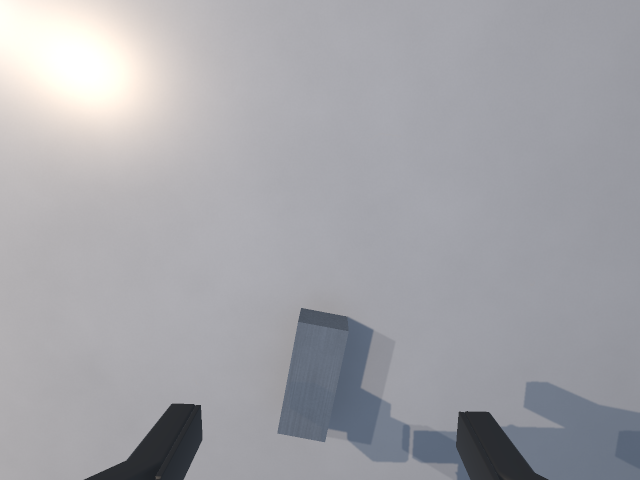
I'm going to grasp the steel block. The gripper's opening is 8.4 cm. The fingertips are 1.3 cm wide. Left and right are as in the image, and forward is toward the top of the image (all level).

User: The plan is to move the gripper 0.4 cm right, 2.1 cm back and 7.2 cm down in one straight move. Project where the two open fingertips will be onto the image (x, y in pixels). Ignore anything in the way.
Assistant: (256, 371) and (418, 374)

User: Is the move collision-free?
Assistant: No
